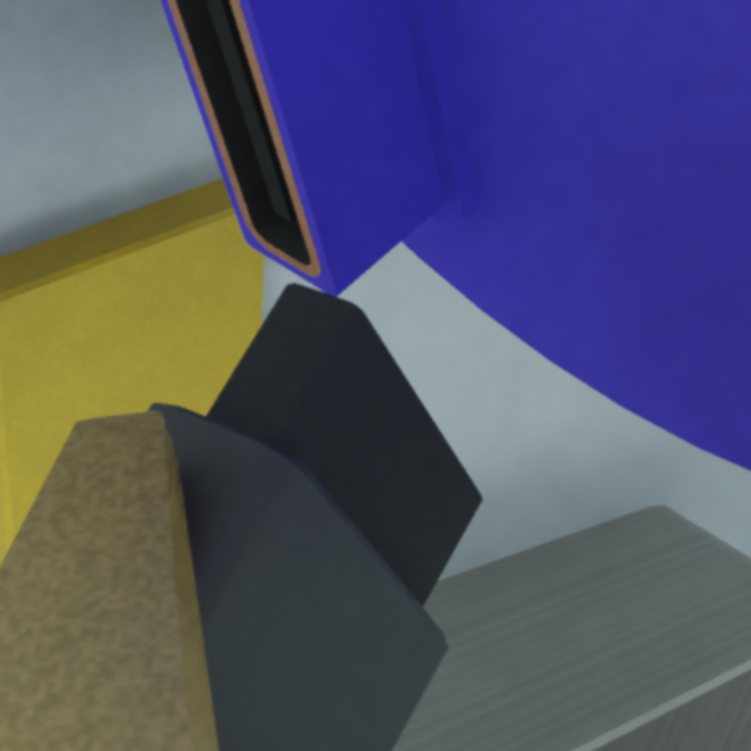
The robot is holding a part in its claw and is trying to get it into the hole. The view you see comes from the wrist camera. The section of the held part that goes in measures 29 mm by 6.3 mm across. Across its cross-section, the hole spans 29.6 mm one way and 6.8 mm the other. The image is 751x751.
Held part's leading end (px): (394, 399)
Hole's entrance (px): (236, 105)
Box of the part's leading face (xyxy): [282, 276, 488, 501]
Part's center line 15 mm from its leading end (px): (288, 580)
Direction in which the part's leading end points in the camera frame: [0.49, -0.84, 0.23]
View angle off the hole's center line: 66°
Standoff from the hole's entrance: 5.6 mm
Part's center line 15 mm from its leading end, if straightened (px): (241, 537)
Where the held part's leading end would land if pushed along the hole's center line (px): (448, 351)

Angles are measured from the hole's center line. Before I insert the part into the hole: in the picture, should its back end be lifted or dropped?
Lifted

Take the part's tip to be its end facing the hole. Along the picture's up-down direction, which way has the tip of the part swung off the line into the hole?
Upward

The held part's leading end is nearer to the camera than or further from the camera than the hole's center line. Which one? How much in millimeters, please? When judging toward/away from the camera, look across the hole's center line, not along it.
Nearer, 1.2 mm

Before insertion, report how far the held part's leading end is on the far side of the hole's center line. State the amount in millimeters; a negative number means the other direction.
-1.2

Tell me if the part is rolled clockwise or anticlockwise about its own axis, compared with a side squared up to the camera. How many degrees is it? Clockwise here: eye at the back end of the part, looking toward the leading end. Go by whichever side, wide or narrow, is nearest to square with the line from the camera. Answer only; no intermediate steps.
Anticlockwise, 31°
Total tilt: 17°
